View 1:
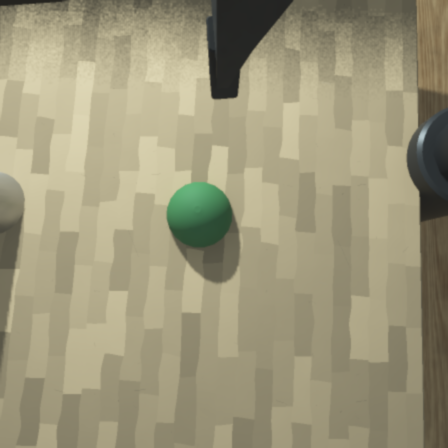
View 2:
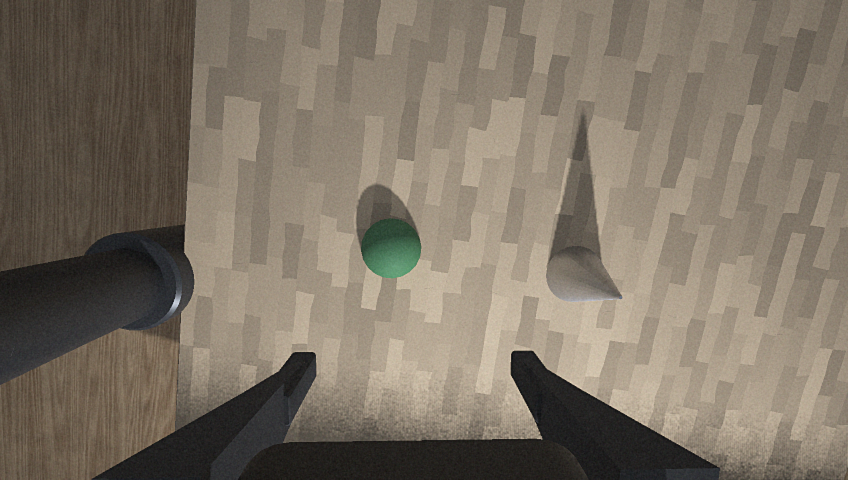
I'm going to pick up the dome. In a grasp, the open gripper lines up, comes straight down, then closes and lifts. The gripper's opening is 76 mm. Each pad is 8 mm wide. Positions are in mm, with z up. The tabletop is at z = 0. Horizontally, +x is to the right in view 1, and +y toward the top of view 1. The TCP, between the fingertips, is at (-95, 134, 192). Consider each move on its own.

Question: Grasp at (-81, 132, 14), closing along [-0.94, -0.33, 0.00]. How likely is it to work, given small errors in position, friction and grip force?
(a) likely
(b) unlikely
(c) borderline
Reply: c

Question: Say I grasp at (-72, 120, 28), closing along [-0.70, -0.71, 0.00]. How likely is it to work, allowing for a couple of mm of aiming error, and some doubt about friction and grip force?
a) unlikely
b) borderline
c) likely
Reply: a

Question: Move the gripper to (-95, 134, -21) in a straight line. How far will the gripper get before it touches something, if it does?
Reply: About 172 mm
